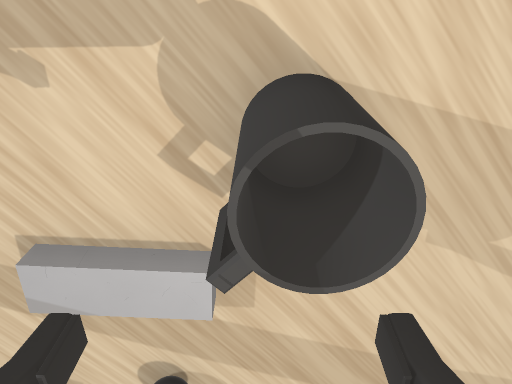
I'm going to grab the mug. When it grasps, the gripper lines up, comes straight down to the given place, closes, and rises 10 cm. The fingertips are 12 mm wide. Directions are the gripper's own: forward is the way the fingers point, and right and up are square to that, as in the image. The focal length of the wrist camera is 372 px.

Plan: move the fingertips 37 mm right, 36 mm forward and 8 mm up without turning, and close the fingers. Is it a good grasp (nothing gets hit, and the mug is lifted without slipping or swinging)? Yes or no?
No

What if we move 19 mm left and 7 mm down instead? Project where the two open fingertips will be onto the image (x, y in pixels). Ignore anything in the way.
[27, 343] and [310, 343]

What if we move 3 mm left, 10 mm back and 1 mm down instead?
[60, 358] and [375, 359]

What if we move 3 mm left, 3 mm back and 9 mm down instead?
[77, 354] and [364, 355]

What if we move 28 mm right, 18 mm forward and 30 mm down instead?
[194, 347] and [426, 347]

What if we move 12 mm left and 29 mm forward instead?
[86, 267] and [323, 267]

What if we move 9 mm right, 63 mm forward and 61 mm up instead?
[143, 81] and [377, 78]

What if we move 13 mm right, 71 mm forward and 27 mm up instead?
[169, 157] and [369, 156]

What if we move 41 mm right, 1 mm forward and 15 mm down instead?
[224, 358] and [499, 359]
